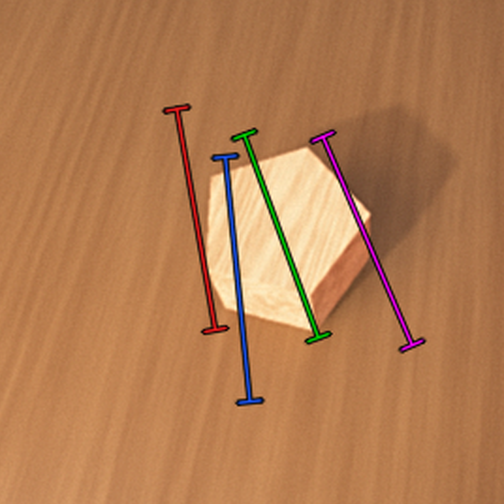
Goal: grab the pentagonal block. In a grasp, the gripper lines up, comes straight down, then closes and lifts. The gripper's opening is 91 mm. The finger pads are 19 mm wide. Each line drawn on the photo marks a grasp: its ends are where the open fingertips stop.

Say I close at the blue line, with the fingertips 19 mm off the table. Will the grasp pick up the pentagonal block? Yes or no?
Yes
